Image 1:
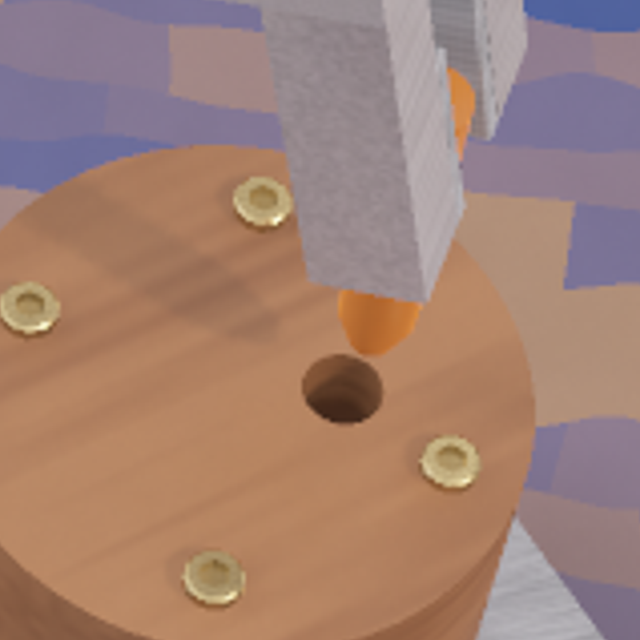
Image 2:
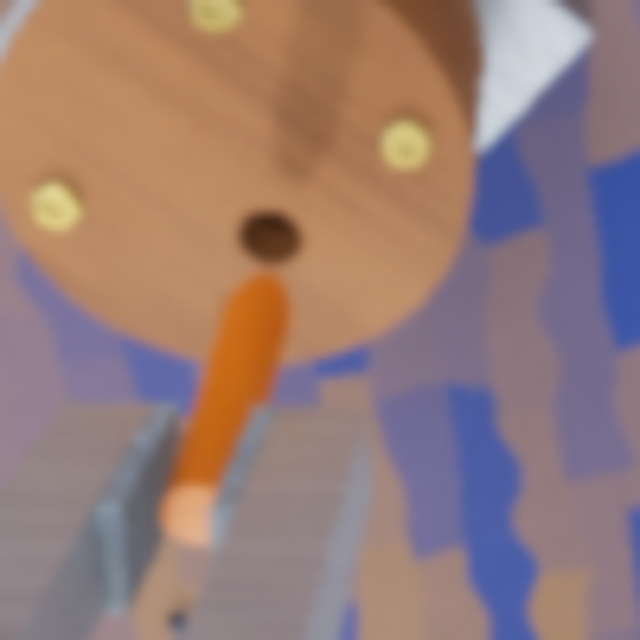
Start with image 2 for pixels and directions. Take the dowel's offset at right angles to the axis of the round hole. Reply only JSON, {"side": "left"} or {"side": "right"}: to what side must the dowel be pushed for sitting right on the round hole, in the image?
{"side": "left"}

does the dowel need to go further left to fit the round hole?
yes

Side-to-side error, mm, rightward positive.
1.3 mm

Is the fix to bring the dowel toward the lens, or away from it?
Toward the lens, 1.1 mm.
